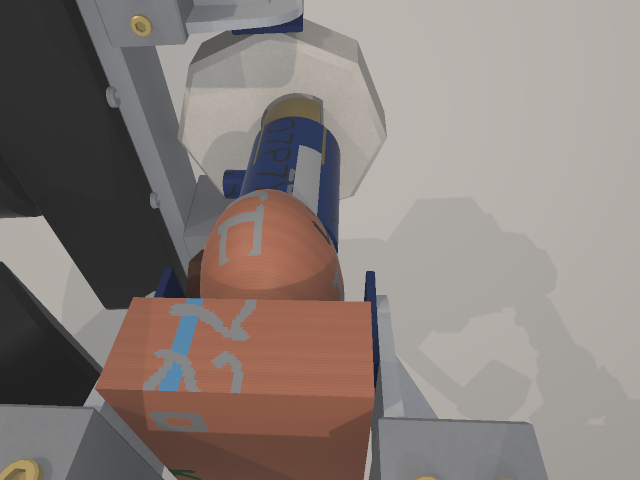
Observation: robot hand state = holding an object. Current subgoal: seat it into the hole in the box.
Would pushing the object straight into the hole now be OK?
Yes. It's lined up and straight, so push it straight in.
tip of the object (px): (300,130)
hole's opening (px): (300,129)
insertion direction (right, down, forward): [0.05, -0.72, 0.69]
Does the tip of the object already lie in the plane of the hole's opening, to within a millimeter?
yes
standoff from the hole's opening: 0.1 mm
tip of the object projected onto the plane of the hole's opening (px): (300,129)
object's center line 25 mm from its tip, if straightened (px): (291,188)
